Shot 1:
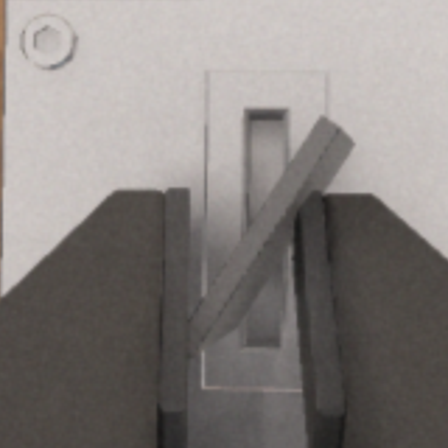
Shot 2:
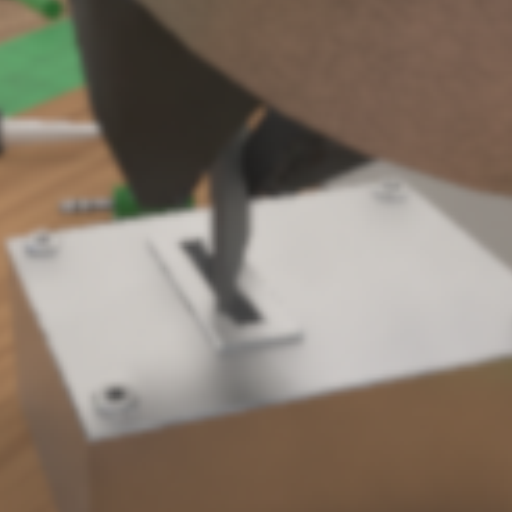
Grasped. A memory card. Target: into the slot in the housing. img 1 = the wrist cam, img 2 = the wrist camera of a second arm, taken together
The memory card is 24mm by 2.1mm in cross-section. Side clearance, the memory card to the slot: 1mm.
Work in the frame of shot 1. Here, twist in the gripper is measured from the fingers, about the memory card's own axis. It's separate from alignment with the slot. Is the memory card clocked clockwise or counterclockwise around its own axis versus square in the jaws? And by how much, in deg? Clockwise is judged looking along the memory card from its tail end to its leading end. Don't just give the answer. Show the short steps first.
Across its leading end, its midline runs from (229, 322) to (348, 138)
Square in the fingers, that would run from (286, 341) to (289, 121)
So it's rolled about 32° clockwise
Answer: Clockwise, 32°
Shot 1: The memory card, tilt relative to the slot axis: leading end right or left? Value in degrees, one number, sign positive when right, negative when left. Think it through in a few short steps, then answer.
Leading end at (288, 231)
30 mm back along its center line: (258, 236)
If it were straight, that would be at (289, 237)
The difference has a component of 31.0 px left
At about 11.42 px/mm, that's 31.0 / 11.42 = 2.7 mm
Its tail end leans asin(2.7 / 30) = 5° that way, so its leading end points right
Answer: 5
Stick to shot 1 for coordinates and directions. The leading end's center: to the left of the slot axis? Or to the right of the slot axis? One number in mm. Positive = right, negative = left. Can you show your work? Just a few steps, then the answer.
Leading end at (288, 231), slot at (264, 230)
Gap along the axis ≈ 0.8 mm
Pushed straight in, it lands at (288, 231)
Its miss has a component of 23.4 px right
Scale that way ≈ 9.14 px/mm
Offset = 23.4 / 9.14 = 2.6 mm
Answer: 2.6
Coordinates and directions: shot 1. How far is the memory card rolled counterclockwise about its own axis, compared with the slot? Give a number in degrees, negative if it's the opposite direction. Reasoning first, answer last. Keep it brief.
Across its leading end, its midline runs from (229, 322) to (348, 138)
Matched to the slot, that would run from (286, 341) to (289, 121)
So it's rolled about 32° clockwise
Answer: -32
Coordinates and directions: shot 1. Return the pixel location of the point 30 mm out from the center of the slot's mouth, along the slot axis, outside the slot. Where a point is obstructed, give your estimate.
(260, 235)
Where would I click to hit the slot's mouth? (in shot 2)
(219, 279)
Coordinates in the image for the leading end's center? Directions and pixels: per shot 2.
(234, 272)
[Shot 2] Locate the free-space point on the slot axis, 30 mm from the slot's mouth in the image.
(229, 104)
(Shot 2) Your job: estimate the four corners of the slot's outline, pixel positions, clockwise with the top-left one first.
(180, 242), (202, 239), (263, 320), (238, 324)
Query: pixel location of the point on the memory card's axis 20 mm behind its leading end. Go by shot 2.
(231, 162)
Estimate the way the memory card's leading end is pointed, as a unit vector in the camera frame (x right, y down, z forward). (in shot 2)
[0.11, 0.81, 0.57]
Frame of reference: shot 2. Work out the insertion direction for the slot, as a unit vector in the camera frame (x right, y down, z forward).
[0.02, 0.83, 0.56]
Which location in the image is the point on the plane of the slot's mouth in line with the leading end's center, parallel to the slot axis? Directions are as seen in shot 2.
(233, 276)
